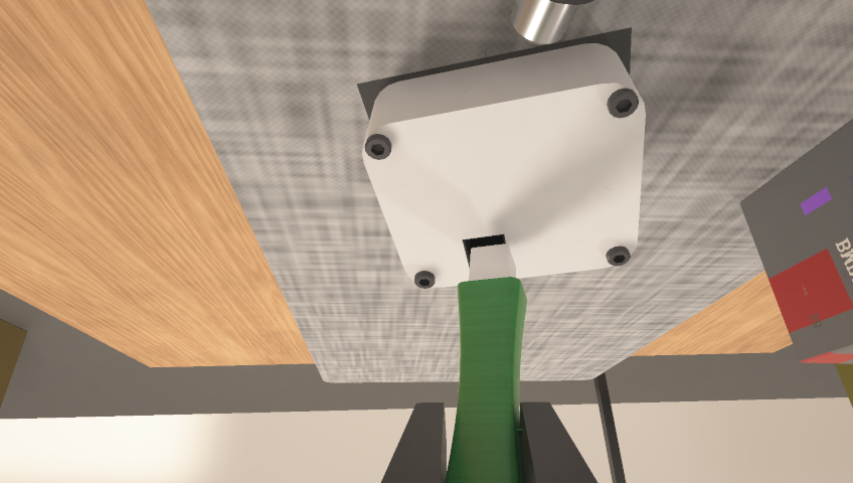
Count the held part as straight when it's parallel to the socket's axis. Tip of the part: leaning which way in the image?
Right
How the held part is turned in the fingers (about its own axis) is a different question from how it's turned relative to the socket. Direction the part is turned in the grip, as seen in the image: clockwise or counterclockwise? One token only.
counterclockwise
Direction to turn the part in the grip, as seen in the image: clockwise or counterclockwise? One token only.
clockwise
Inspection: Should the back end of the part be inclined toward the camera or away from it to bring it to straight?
The back end should be inclined 8° toward the camera.
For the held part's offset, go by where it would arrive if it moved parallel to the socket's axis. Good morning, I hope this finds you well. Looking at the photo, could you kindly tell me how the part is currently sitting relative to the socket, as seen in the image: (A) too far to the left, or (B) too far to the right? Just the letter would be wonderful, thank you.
B
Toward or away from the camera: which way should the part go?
Away from the camera
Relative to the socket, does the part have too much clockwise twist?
No.
